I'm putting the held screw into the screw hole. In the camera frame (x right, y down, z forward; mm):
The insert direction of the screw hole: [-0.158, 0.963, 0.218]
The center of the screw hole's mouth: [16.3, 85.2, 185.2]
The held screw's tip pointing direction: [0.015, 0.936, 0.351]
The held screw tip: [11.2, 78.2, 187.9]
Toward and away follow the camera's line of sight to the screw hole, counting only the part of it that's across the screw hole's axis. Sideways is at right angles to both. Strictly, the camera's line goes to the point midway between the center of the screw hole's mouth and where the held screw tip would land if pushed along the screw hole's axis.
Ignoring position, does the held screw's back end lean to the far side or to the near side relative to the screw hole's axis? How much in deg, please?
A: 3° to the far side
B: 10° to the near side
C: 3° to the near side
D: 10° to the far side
B
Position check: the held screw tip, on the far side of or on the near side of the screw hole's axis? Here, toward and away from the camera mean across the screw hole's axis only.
Far side
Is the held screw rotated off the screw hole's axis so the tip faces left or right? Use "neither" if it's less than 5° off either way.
Right
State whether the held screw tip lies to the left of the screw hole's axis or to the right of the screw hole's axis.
Left
